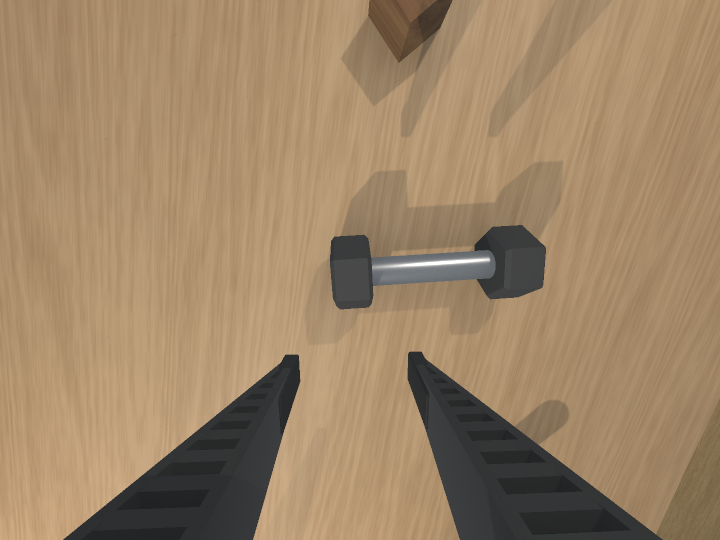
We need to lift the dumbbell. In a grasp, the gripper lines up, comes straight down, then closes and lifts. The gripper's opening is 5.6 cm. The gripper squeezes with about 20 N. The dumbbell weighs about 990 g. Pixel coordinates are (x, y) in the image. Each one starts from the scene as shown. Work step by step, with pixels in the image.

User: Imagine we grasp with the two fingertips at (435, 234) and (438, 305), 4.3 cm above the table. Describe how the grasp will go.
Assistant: Way in: clear.
Between the pads: nothing. They close 0.4 cm short of it.
Answer: The fingers miss it, and close on air.

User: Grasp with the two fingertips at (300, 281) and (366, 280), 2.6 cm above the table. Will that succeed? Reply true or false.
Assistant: Way in: a finger hits the dumbbell at (369, 298).
Answer: false

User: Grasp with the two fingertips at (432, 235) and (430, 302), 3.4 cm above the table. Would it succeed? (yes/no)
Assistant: Way in: clear.
The fingers overlap it by 0.5 cm from their tips.
They meet a corner or a slope.
That's too steep for friction to hold.
Answer: no

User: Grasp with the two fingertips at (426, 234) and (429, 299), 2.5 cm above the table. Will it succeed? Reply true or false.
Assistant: Way in: clear.
The fingers overlap it by 1.4 cm from their tips.
Width at the pads: 2.4 cm
Once gripped, the pads press on it head-on.
Weight: about 990 g
Center of mass: (429, 268), 0.0 cm horizontally from the middle of where it's gripped
The pads can hold that.
Answer: true

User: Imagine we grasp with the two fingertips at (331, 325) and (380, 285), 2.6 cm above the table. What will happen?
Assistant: Way in: a finger hits the dumbbell at (383, 276).
Answer: A finger hits the dumbbell on the way in.
